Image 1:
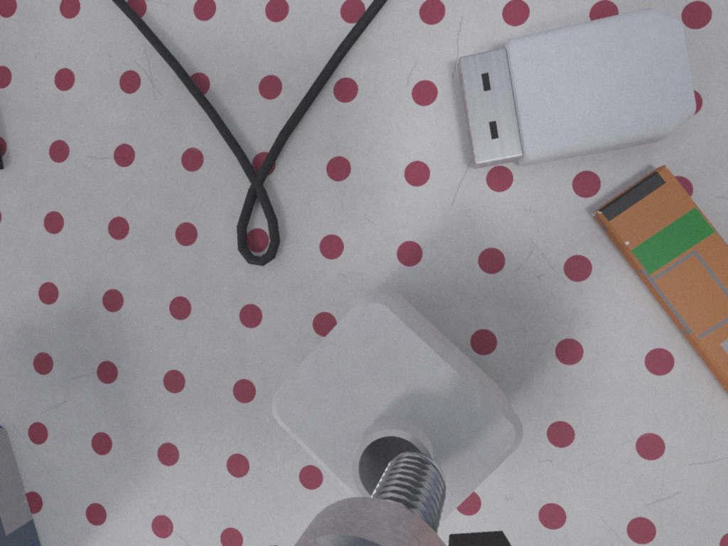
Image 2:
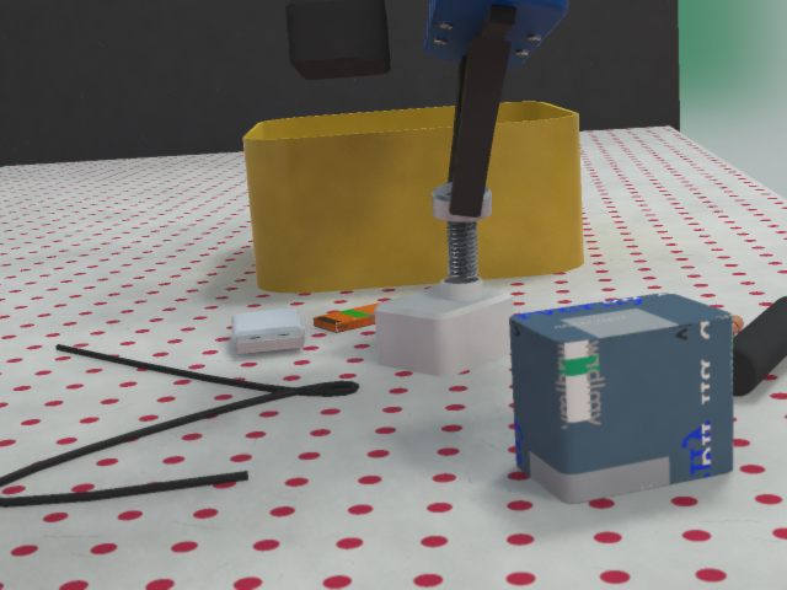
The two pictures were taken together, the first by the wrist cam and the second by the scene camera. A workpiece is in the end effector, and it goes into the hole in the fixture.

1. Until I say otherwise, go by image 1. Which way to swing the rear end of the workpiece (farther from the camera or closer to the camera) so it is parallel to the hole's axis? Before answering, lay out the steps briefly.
Tip at (416, 480)
10 mm back along its center line: (404, 511)
If it were straight, that would be at (415, 511)
The difference has a component of 2.6 px farther from the camera
At about 5.9 px/mm, that's 2.6 / 5.9 = 0.4 mm
Its rear end leans asin(0.4 / 10) = 2° that way, so its tip points closer to the camera
So: closer
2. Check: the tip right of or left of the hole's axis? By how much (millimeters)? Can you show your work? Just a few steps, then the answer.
Tip at (416, 480), hole at (392, 470)
Gap along the axis ≈ 1.2 mm
Pushed straight in, it lands at (416, 477)
Its miss has a component of 24.0 px right
Scale that way ≈ 5.18 px/mm
Offset = 24.0 / 5.18 = 4.6 mm
So: right, 4.6 mm
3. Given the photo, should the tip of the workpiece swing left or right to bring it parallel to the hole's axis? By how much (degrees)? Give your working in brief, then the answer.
Tip at (416, 480)
10 mm back along its center line: (404, 511)
If it were straight, that would be at (415, 511)
The difference has a component of 11.0 px left
At about 6.04 px/mm, that's 11.0 / 6.04 = 1.8 mm
Its rear end leans asin(1.8 / 10) = 10° that way, so its tip points right
So: left, 10°
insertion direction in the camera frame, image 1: [0.13, -0.01, 0.99]
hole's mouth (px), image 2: (461, 279)
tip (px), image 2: (463, 274)
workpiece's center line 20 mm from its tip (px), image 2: (462, 226)
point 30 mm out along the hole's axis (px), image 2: (456, 203)
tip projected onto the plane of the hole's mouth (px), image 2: (463, 277)
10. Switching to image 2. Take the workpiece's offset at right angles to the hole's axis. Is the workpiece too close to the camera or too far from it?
Too far
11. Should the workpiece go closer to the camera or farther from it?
Closer
